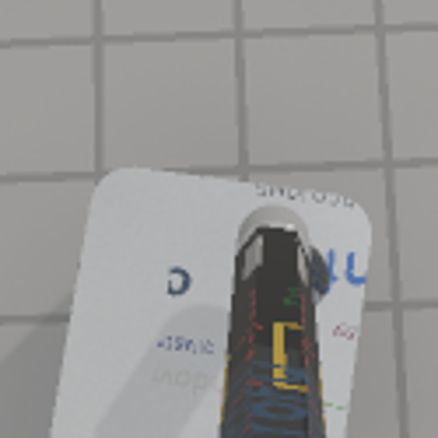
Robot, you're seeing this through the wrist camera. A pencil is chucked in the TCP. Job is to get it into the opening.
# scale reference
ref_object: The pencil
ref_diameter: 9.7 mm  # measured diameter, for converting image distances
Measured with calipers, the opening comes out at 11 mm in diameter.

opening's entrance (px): (289, 277)
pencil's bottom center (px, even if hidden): (273, 238)
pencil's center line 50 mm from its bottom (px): (273, 337)
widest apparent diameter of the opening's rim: 78 px
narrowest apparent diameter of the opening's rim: 76 px
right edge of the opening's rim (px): (329, 277)
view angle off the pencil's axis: 12°
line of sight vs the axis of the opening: 13°
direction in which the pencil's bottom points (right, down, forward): [0.00, -0.15, 0.99]
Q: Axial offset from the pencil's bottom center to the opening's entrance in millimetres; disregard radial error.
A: Can't tell exactly when looking along the axis: about 0 to 26 mm. A side view would help.
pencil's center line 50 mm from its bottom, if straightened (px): (271, 126)
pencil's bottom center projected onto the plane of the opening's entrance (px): (273, 252)
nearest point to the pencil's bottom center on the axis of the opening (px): (290, 264)
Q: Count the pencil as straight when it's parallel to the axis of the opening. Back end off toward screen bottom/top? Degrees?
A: Toward screen bottom, 26°
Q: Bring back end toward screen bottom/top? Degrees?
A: Toward screen top, 26°
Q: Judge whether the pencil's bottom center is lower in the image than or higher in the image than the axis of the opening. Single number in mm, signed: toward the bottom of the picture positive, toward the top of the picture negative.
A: -4
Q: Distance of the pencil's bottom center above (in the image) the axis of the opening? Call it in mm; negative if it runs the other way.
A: 4
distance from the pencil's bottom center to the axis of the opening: 4 mm
